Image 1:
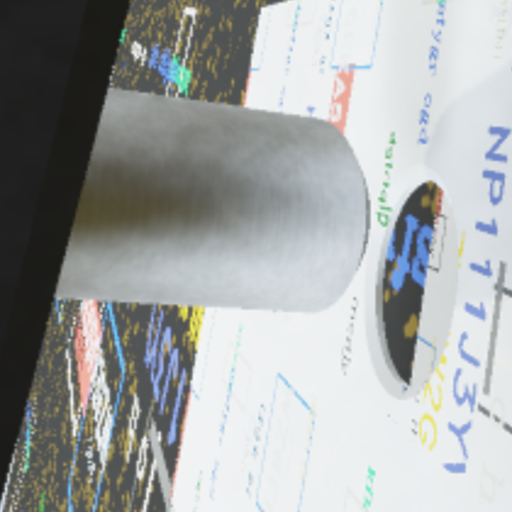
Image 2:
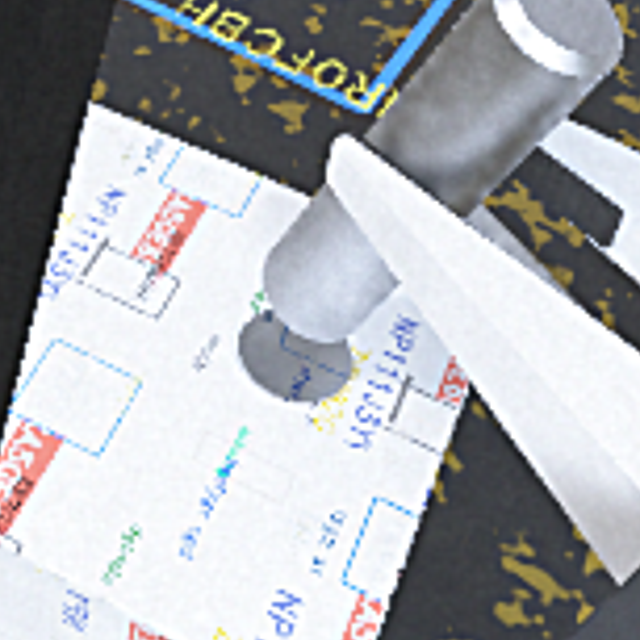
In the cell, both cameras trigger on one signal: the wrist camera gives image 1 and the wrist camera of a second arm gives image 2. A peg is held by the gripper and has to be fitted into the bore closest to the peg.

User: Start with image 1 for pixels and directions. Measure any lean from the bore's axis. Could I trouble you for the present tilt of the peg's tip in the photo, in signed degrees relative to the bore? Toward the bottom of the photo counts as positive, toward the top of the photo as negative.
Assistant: -5°
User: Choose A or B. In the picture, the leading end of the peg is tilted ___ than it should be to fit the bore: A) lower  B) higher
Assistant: B
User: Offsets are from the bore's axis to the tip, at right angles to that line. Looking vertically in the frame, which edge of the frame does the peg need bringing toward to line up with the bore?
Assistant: The bottom edge
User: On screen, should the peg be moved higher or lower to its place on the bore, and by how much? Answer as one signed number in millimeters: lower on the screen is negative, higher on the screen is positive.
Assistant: -4.3 mm
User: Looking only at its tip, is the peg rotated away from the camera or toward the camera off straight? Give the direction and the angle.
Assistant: Away from the camera, 16°
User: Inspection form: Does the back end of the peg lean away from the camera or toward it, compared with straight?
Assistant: The back end leans 16° toward the camera.
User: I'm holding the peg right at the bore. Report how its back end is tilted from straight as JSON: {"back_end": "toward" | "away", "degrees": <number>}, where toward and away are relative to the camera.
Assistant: {"back_end": "toward", "degrees": 16}
